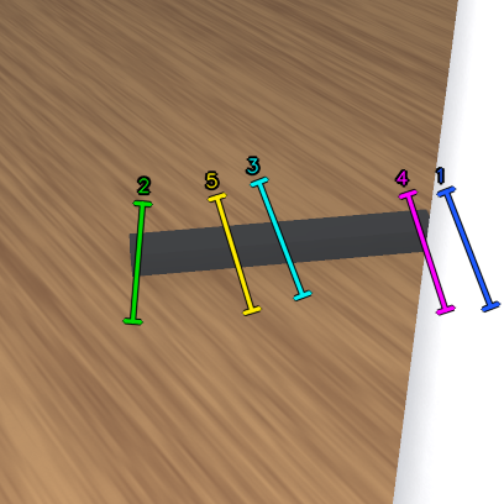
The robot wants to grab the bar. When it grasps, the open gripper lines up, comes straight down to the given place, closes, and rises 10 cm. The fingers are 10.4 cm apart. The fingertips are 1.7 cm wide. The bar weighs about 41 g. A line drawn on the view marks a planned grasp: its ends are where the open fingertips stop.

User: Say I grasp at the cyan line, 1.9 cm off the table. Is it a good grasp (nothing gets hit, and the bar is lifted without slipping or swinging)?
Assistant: No
